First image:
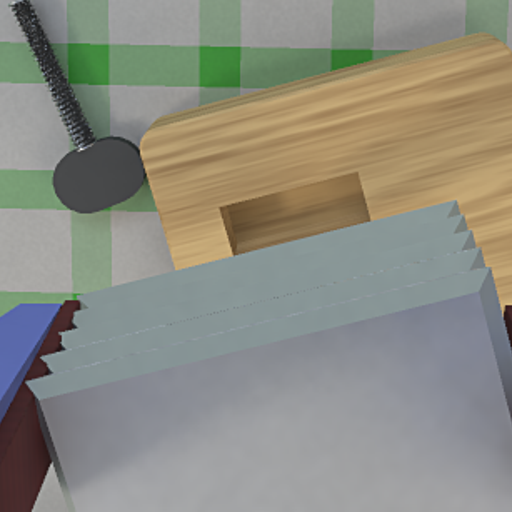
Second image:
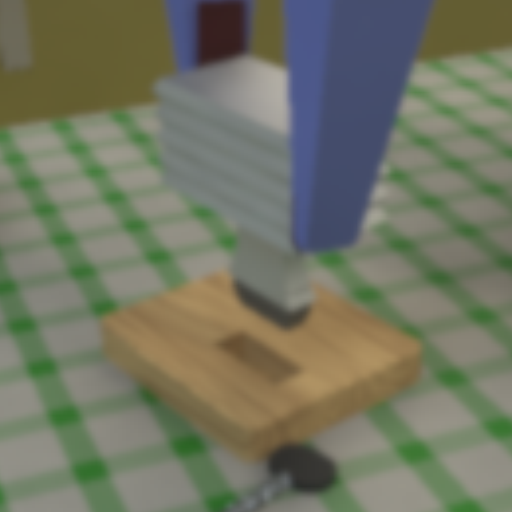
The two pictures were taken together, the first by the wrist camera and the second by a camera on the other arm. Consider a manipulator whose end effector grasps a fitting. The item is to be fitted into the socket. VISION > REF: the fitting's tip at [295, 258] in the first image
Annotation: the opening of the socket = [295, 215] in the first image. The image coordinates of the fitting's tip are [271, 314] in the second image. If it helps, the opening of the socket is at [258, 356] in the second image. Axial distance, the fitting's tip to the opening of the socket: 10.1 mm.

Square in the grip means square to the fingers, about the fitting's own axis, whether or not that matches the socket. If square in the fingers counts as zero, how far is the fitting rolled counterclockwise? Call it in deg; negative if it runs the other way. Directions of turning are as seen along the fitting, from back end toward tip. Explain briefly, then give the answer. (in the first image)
Across its tip, its midline runs from [243, 271] to [347, 245]
Square in the fingers, that would run from [241, 258] to [348, 259]
So it's rolled about 16° counterclockwise
=> +16
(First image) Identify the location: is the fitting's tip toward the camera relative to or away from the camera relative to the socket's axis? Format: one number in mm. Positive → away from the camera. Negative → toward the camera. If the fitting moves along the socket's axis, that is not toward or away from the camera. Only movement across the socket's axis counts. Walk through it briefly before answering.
The first image: tip at [295, 258], socket at [295, 215]
The second image: tip at [271, 314], socket at [258, 356]
Let g be the gap along the axis, d the offset away from the first image's camera, and s the offset to the right in the first image
s ≈ 0.2 mm
In the first image it looks 6.2 mm out along the axis: 0.32 g + 0.95 d = 6.2
In the second image it looks 9.2 mm out along the axis: 0.84 g + 0.19 d + 0.5 s = 9.2
Solving: g = 10.1 mm, d = 3.1 mm
=> +3.1
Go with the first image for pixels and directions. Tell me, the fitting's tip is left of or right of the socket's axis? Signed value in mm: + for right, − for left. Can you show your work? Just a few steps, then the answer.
Tip at [295, 258], socket at [295, 215]
Gap along the axis ≈ 10.1 mm
Pushed straight in, it lands at [295, 235]
Its miss has a component of 1.2 px right
Scale that way ≈ 6.45 px/mm
Offset = 1.2 / 6.45 = 0.2 mm
=> +0.2
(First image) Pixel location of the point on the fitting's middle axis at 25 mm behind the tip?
[292, 335]
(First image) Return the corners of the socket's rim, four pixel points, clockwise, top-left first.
[218, 207], [357, 171], [372, 224], [234, 259]
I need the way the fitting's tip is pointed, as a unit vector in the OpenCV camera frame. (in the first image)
[0.02, -0.16, 0.99]
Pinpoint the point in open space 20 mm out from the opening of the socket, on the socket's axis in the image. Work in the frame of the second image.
[257, 277]
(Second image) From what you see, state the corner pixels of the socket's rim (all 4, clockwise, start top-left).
[213, 343], [243, 330], [306, 370], [275, 385]
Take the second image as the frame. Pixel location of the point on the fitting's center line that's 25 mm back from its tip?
[269, 209]
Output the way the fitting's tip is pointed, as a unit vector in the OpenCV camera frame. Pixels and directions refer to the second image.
[0.02, 0.86, 0.51]
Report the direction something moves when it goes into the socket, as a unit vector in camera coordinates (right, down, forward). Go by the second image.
[0.02, 0.86, 0.51]
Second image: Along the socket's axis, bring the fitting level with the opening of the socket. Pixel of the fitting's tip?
[271, 353]
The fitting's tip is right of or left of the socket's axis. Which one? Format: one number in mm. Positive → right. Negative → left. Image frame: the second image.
+2.9
